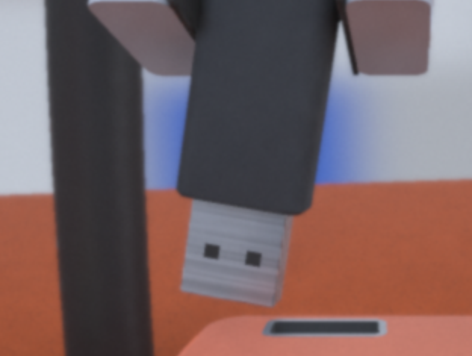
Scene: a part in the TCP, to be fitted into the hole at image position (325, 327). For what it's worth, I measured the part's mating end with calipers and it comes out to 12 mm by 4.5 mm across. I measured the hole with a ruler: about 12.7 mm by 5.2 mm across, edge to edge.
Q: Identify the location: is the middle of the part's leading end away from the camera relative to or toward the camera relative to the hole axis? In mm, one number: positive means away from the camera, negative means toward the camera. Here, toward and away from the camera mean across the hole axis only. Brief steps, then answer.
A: Tip at (231, 295), hole at (325, 327)
Gap along the axis ≈ 2.2 mm
Pushed straight in, it lands at (231, 313)
Its miss has a component of 18.0 px away from the camera
Scale that way ≈ 2.28 px/mm
Offset = 18.0 / 2.28 = 7.9 mm
Final answer: 7.9

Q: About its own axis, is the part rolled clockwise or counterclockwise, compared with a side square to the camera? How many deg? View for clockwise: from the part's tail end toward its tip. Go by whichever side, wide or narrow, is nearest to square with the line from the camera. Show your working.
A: Across its tip, its midline runs from (185, 287) to (277, 304)
Square to the camera, that would run from (183, 290) to (278, 301)
So it's rolled about 15° clockwise
Final answer: Clockwise, 15°

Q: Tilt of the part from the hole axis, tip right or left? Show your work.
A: Tip at (231, 295)
30 mm back along its center line: (265, 58)
If it were straight, that would be at (226, 55)
The difference has a component of 39.0 px right
At about 8.28 px/mm, that's 39.0 / 8.28 = 4.7 mm
Its tail end leans asin(4.7 / 30) = 9° that way, so its tip points left
Final answer: Left

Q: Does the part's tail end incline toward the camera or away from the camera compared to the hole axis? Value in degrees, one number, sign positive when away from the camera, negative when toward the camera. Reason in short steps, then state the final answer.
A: If it were straight, the part would be seen about 76° from end-on
It's seen about 74° from end-on
Its tail end leans 76 - 74 = 2° toward the camera, so its tip points away from the camera
Final answer: -2

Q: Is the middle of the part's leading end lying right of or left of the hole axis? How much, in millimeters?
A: Left, 11.4 mm

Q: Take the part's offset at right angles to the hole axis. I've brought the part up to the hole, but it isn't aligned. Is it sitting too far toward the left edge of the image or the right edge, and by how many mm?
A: The left edge, 11.4 mm
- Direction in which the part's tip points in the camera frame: [-0.16, 0.98, 0.10]
